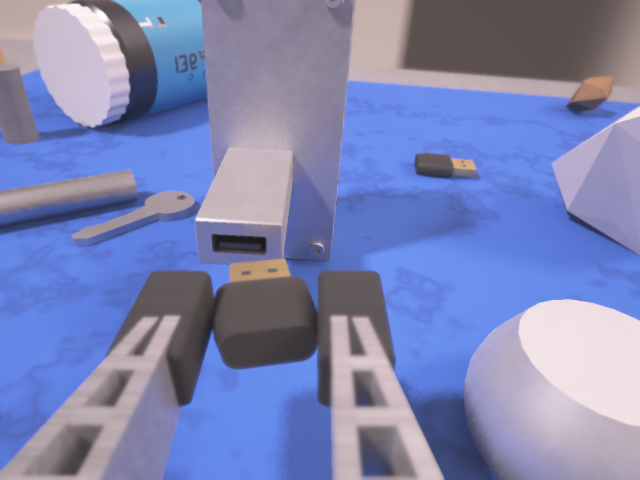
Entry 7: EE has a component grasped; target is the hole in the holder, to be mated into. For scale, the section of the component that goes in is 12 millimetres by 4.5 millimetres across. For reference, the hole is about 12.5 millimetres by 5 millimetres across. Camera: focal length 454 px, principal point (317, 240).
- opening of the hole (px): (239, 244)
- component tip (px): (258, 270)
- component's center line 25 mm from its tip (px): (267, 333)
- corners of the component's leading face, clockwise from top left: (229, 263), (285, 258), (286, 276), (231, 282)
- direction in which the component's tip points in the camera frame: [-0.18, -0.35, 0.92]
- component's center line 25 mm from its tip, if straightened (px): (241, 358)
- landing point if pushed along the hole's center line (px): (263, 246)
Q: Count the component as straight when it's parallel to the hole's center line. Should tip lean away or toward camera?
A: toward
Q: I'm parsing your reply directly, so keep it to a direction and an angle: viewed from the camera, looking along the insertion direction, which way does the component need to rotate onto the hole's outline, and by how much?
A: clockwise 4°
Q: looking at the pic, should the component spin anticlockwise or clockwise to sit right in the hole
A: clockwise
